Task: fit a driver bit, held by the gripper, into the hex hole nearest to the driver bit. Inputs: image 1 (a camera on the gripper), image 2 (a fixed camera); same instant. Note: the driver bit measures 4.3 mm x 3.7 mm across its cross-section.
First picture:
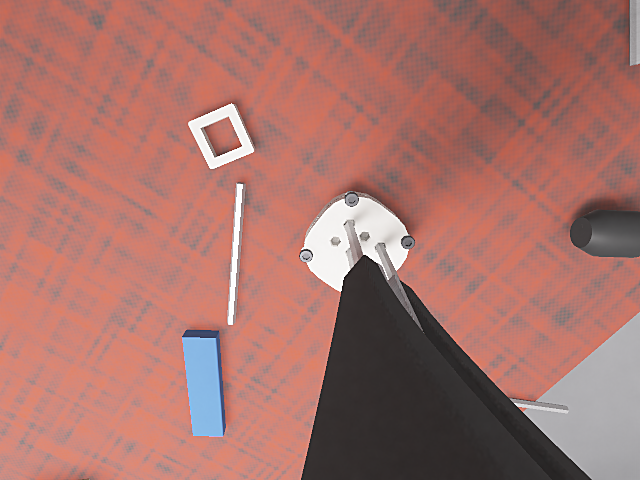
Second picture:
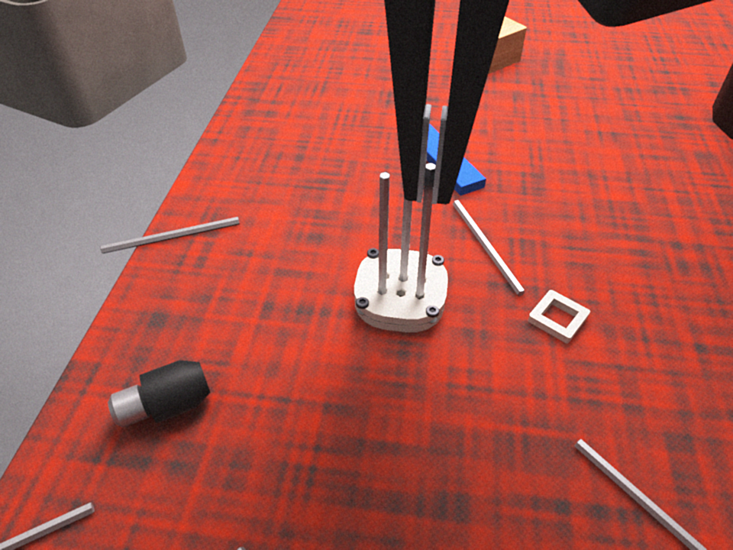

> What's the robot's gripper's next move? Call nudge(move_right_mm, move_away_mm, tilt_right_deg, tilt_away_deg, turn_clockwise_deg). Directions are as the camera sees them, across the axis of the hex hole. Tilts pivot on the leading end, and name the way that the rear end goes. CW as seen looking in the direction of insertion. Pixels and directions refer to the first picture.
nudge(0.1, -0.1, 0, 0, 0)
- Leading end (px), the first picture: (349, 226)
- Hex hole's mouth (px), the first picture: (349, 225)
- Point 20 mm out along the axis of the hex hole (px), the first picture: (353, 240)
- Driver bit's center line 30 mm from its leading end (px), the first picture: (356, 251)
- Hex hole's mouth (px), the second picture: (419, 294)
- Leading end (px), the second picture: (419, 293)
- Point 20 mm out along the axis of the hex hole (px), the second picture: (422, 264)
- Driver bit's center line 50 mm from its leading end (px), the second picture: (426, 210)
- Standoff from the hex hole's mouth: 0.0011 m
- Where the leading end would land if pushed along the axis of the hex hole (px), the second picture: (419, 294)
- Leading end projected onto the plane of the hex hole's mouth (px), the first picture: (349, 225)
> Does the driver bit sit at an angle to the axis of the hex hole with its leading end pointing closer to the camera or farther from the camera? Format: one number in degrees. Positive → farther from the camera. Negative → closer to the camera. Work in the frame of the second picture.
0.1
